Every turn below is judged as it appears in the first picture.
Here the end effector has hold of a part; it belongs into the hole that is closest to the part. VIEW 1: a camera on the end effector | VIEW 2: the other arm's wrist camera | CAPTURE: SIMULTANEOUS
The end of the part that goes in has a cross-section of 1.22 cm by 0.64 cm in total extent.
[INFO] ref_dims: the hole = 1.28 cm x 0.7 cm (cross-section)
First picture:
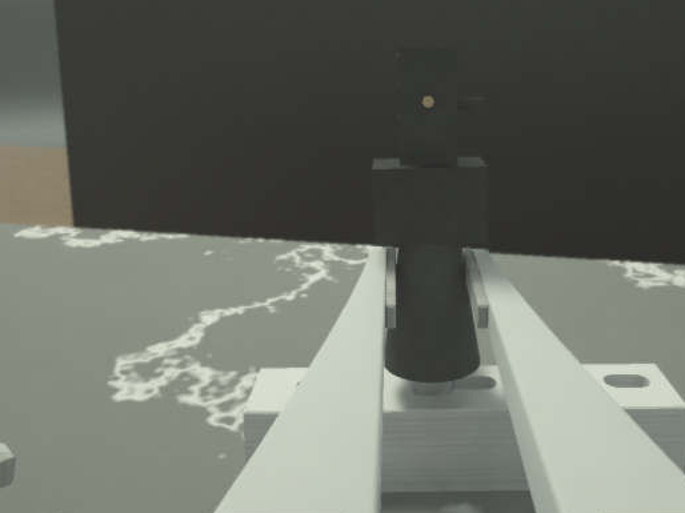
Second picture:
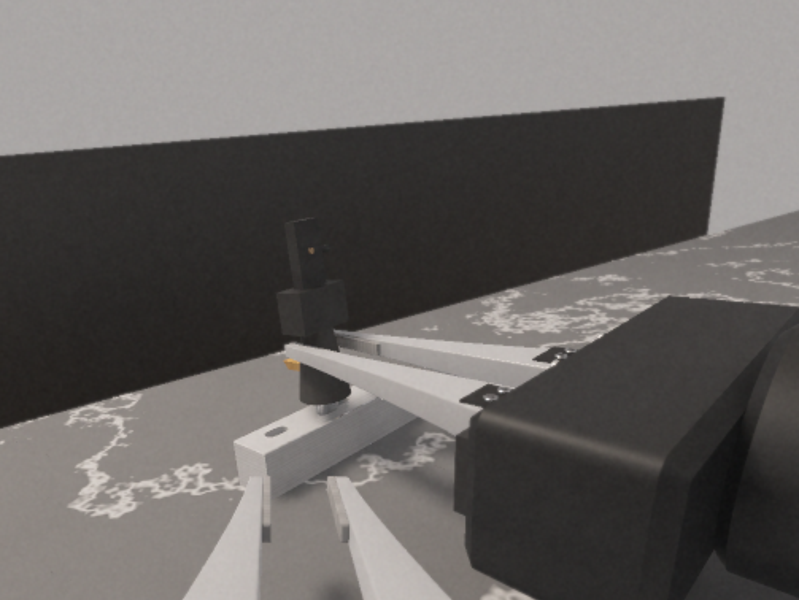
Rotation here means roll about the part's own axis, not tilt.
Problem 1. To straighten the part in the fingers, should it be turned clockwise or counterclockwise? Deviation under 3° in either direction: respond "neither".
neither
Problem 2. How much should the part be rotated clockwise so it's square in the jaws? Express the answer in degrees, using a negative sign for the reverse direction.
-0.1
